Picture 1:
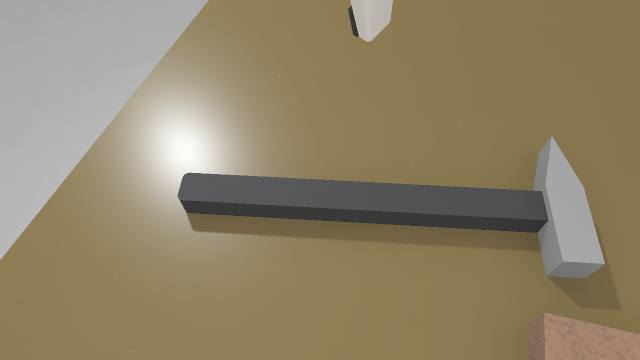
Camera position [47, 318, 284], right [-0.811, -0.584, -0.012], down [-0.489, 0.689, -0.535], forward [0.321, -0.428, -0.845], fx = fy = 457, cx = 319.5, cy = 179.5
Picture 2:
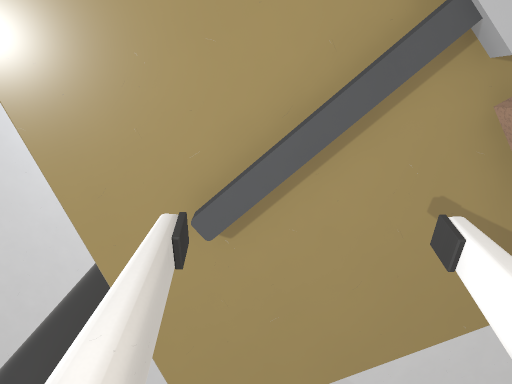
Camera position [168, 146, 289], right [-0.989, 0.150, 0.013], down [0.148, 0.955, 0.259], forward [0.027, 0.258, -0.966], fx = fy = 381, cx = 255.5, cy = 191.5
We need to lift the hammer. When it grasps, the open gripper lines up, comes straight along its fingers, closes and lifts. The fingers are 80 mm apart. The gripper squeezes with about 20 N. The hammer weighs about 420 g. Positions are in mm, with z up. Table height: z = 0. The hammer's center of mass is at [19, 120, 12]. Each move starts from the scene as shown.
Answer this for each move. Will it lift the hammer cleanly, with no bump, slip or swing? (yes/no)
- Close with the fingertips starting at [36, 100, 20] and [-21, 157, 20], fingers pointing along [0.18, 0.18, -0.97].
no
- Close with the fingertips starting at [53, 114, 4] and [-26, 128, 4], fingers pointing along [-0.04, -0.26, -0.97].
no
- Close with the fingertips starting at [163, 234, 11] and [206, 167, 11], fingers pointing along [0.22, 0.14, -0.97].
no
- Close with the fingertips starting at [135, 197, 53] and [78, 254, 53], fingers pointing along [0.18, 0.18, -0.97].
no
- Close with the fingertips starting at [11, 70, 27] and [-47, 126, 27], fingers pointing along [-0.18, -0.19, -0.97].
no
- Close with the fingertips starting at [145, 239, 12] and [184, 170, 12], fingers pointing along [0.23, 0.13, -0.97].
no
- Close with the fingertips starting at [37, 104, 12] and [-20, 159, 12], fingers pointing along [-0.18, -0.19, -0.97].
yes
